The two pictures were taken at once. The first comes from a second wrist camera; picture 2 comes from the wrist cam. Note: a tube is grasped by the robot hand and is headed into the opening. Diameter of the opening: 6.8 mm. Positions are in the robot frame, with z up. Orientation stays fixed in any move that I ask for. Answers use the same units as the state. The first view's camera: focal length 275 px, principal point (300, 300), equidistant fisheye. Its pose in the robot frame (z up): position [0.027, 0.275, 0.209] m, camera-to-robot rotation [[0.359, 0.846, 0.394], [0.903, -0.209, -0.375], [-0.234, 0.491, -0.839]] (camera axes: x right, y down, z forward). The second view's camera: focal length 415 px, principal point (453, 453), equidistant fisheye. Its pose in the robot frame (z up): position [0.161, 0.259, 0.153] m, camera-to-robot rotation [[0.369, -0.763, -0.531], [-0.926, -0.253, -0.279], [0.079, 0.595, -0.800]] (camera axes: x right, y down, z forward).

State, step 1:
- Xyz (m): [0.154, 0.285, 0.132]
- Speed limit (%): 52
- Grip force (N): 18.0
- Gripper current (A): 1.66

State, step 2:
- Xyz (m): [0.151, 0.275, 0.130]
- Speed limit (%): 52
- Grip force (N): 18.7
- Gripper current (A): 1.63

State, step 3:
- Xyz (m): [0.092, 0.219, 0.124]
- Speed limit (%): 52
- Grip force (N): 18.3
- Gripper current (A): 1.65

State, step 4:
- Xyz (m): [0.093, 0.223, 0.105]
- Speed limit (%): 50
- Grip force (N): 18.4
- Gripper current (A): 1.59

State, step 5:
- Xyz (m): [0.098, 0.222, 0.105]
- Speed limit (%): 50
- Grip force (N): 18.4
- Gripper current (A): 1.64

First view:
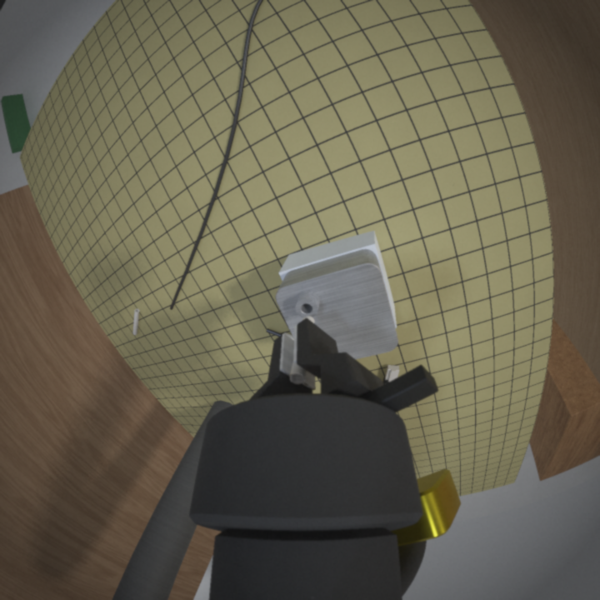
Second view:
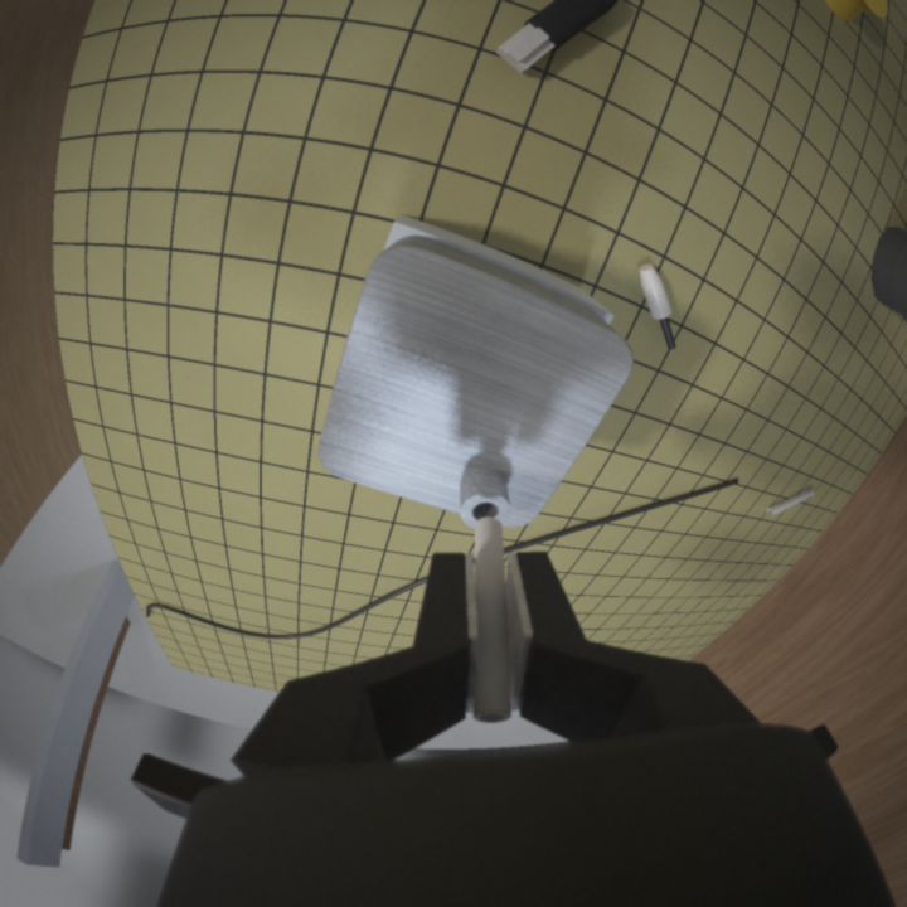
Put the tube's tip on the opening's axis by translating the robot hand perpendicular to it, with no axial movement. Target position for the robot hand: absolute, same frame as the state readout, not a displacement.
[0.095, 0.221, 0.105]
